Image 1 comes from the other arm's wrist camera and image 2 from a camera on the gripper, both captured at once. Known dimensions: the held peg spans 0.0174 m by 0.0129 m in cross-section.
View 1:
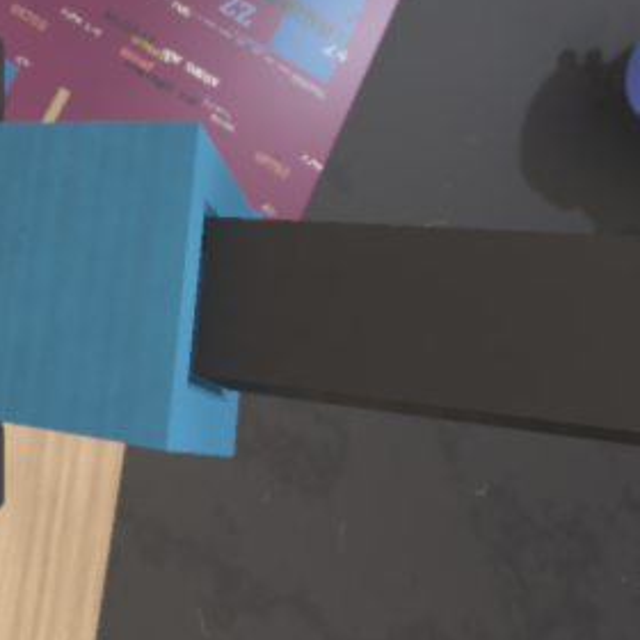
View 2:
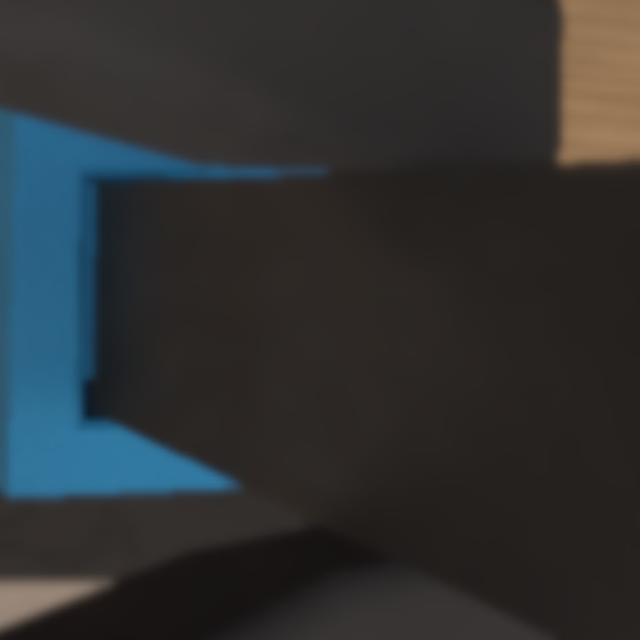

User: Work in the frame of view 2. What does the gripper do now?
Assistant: It's lined up and straight, so guide it straight in.
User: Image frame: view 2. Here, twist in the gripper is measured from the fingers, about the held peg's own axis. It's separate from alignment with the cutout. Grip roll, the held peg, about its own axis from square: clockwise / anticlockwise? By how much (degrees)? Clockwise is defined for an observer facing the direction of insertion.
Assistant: 0.0 degrees
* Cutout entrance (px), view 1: (218, 309)
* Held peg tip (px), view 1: (220, 310)
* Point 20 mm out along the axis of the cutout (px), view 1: (484, 335)
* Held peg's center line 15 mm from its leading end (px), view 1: (413, 328)
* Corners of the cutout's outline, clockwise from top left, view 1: (205, 206), (241, 253), (228, 397), (189, 381)
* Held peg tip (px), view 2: (177, 298)
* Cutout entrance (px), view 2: (176, 297)
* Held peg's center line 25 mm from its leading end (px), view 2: (278, 316)
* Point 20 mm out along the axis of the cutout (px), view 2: (254, 312)
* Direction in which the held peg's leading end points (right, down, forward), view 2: [-0.38, 0.01, 0.93]
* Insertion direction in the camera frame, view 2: [-0.38, 0.01, 0.93]
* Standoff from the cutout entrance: 0.1 mm
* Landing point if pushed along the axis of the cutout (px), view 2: (176, 297)
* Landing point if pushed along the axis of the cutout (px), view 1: (218, 309)
